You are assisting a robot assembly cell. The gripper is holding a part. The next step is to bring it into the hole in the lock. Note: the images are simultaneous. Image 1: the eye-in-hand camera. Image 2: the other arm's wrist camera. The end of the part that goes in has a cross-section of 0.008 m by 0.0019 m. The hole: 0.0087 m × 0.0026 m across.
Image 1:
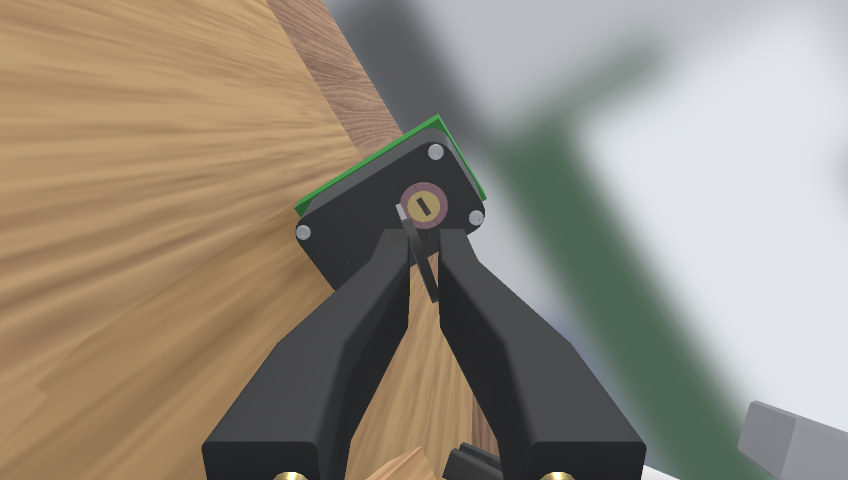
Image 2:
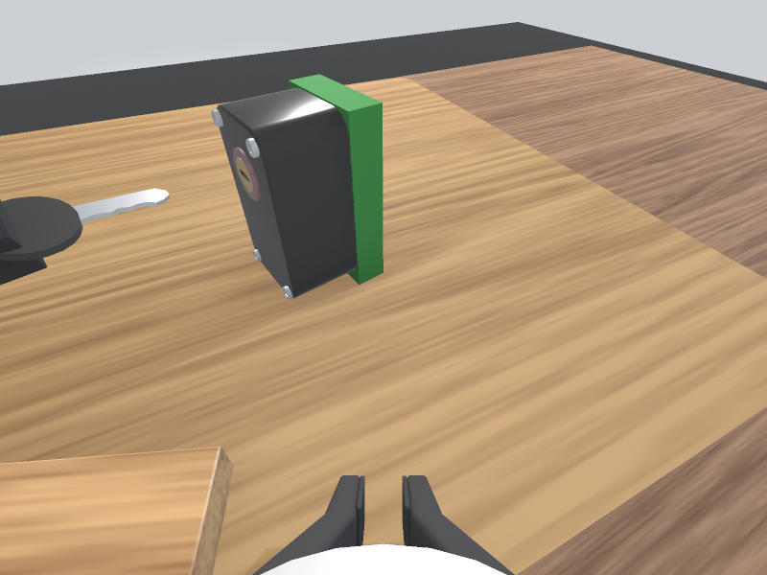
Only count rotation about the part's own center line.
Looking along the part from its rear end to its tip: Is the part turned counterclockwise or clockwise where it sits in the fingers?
counterclockwise

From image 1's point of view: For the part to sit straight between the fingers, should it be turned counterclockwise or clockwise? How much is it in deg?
17° clockwise

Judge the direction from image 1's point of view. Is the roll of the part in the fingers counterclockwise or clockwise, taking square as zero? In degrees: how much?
17° counterclockwise

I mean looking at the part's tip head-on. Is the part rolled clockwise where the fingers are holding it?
yes
